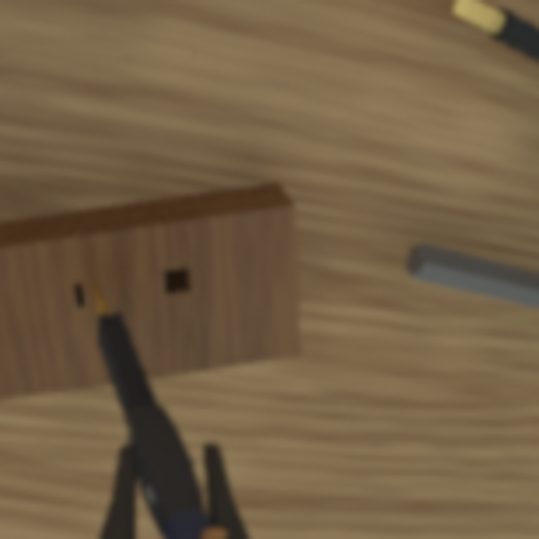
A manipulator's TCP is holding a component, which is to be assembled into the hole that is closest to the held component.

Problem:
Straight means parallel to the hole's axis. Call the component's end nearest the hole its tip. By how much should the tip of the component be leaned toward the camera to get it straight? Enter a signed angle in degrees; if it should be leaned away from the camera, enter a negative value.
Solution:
-7.0°

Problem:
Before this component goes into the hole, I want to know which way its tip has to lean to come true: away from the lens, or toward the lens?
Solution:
Away from the lens

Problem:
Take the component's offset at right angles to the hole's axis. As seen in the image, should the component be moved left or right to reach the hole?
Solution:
Left

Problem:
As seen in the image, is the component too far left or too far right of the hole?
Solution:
Too far right

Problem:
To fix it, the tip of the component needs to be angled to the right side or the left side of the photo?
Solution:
It needs to be angled to the right side.

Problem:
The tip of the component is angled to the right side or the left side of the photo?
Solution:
It is angled to the left side.
